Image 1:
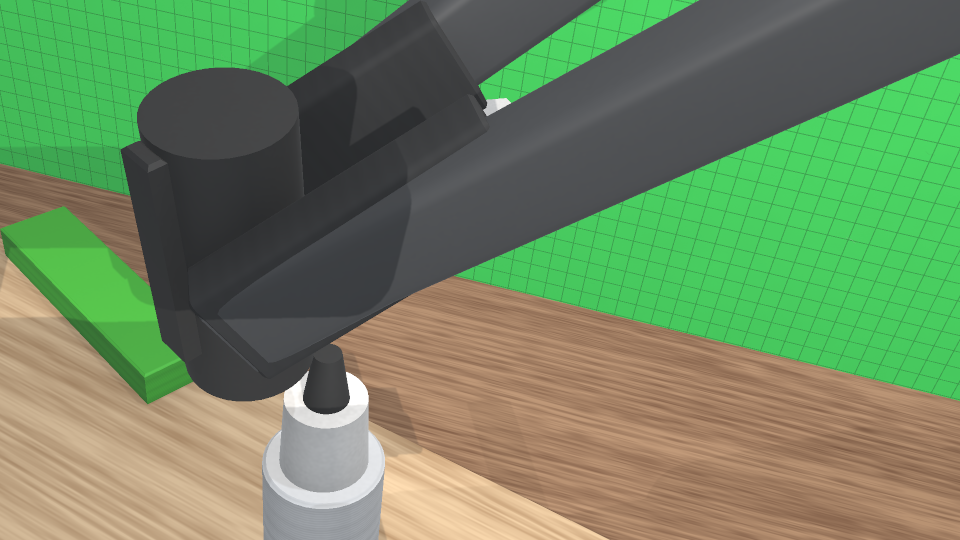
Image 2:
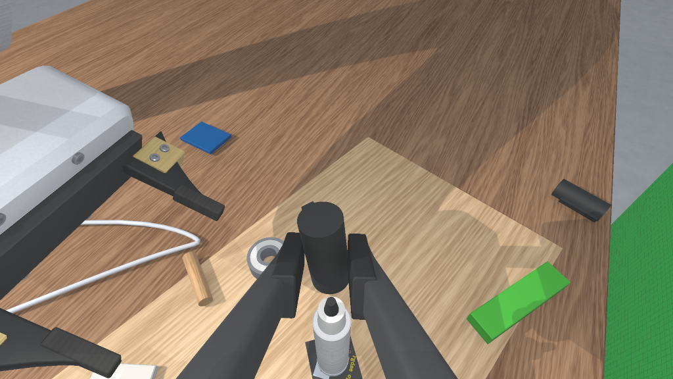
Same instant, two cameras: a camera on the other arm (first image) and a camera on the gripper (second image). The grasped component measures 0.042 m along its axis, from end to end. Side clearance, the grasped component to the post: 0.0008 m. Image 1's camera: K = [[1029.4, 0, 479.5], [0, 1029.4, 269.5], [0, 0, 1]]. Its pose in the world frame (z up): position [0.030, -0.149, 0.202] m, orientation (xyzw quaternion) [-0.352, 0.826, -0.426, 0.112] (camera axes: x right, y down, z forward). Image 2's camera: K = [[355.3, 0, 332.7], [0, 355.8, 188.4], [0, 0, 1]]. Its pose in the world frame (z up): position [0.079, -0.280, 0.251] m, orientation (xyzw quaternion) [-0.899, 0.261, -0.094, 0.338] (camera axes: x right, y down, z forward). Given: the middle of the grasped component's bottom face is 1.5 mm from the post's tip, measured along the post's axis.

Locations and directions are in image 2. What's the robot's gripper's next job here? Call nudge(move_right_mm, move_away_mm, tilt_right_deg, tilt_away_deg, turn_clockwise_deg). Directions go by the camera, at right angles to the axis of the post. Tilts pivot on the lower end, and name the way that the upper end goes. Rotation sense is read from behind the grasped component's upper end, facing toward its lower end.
nudge(-0.2, -11.1, 5, -4, 0)
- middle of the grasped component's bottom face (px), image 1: (250, 353)
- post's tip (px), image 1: (328, 353)
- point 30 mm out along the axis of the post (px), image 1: (334, 181)
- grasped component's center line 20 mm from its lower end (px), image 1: (236, 249)
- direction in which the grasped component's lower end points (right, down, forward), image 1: [-0.07, 0.72, 0.69]
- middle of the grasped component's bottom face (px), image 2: (330, 276)
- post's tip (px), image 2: (331, 301)
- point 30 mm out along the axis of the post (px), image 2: (330, 268)
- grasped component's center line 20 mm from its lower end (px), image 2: (326, 251)
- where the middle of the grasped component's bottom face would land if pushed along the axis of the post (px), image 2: (330, 278)
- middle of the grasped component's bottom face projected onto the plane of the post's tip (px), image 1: (250, 361)

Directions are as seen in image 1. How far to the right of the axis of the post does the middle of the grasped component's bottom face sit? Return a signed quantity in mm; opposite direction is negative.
-11.0
